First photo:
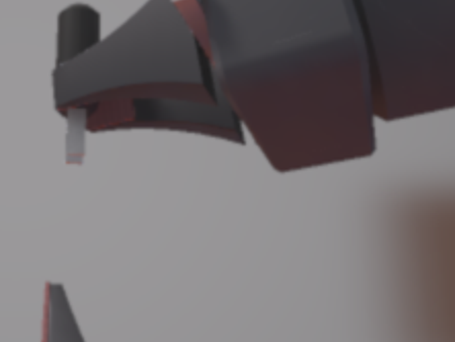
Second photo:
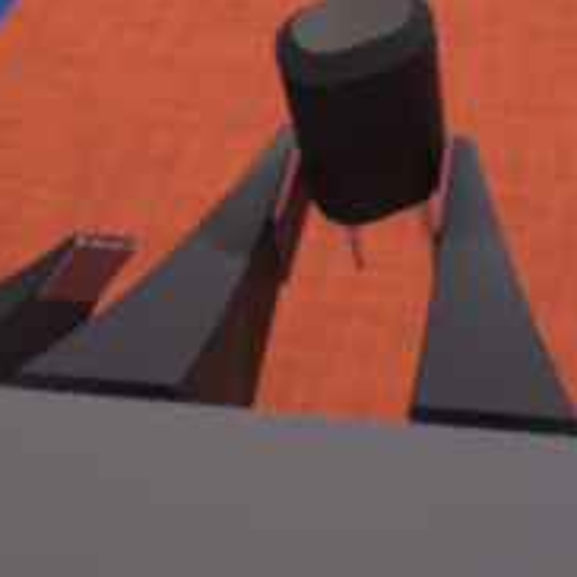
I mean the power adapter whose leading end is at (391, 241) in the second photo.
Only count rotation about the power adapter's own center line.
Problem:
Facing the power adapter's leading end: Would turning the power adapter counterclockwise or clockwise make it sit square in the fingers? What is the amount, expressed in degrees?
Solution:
27° counterclockwise
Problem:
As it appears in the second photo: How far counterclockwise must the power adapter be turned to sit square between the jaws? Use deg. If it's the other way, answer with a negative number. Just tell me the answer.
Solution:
-27
